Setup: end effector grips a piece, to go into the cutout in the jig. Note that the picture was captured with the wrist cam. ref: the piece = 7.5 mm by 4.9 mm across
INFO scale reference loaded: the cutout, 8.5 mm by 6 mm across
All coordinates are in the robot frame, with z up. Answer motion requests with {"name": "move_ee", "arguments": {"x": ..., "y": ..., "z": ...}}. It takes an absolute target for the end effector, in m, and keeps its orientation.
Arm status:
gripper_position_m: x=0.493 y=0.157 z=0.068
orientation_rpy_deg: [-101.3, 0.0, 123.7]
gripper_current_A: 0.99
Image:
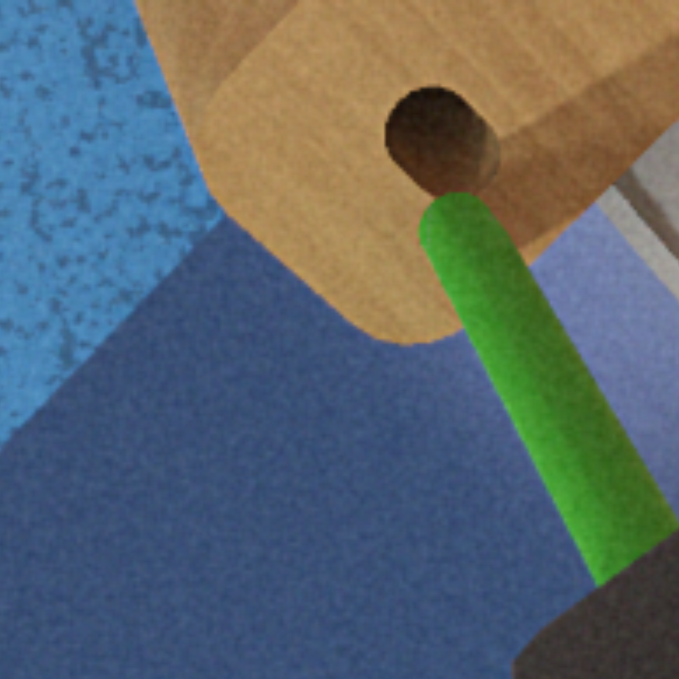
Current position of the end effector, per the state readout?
x=0.493 y=0.157 z=0.068
